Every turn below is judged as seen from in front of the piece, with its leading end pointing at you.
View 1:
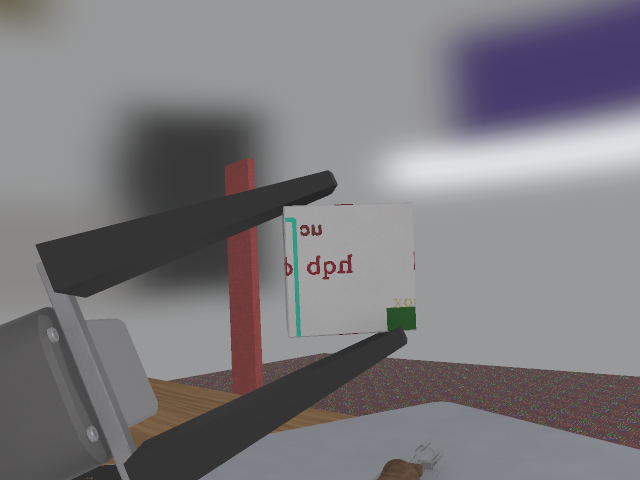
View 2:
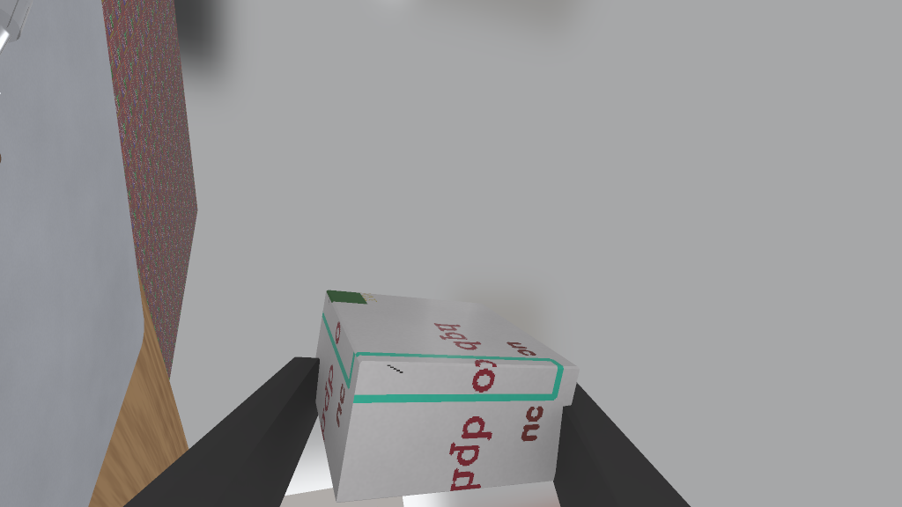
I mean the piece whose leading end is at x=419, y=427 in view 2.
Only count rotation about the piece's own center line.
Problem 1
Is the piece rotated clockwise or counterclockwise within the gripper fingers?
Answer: clockwise
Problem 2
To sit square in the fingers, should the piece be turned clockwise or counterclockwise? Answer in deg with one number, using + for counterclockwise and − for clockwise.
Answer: 21.2
